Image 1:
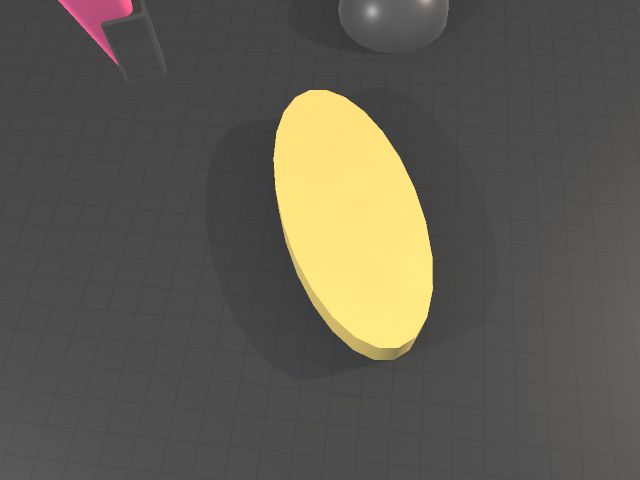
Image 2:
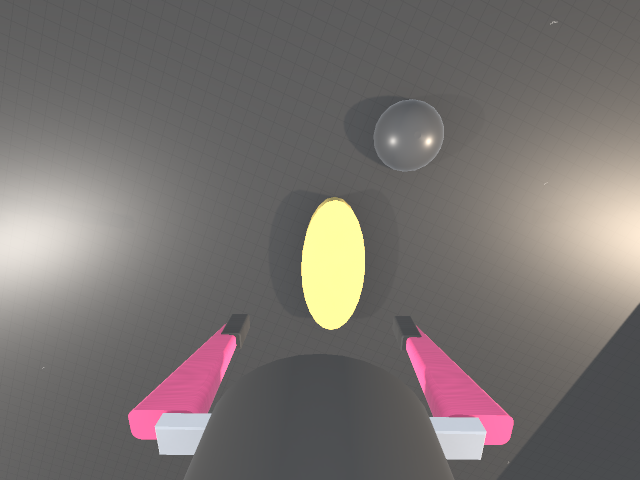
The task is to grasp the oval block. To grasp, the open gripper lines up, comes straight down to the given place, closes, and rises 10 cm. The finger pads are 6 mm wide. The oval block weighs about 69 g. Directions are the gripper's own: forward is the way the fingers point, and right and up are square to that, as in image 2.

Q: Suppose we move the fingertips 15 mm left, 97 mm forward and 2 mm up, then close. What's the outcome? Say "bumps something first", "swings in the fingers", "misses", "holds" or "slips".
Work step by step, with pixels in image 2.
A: Open fingertips: (258, 256) and (348, 257)
Their height above the table: 8 mm
Way in: a finger hits the oval block at (360, 256).
Answer: bumps something first

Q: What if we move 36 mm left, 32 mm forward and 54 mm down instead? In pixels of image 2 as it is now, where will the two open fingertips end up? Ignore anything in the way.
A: (212, 366) and (323, 368)

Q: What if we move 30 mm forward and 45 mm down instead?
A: (264, 357) and (377, 358)

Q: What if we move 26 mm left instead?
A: (200, 320) and (343, 322)

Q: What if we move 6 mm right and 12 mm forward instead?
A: (266, 309) and (399, 311)

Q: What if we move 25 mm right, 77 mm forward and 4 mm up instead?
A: (306, 263) and (404, 264)

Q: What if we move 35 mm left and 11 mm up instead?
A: (181, 300) and (326, 302)

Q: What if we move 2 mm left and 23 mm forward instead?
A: (255, 300) and (380, 301)

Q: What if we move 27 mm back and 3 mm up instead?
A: (235, 347) and (407, 349)
